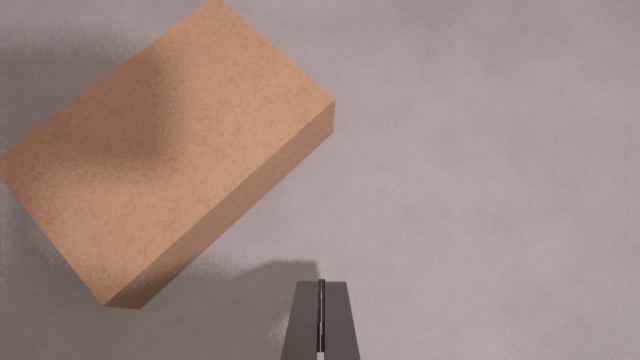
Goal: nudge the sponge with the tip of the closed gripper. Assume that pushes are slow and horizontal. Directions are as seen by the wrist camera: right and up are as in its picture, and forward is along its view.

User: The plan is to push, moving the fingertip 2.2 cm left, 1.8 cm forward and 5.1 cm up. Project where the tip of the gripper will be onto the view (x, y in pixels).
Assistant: [261, 138]

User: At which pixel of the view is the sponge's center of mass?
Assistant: [179, 146]

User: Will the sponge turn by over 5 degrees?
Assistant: Yes
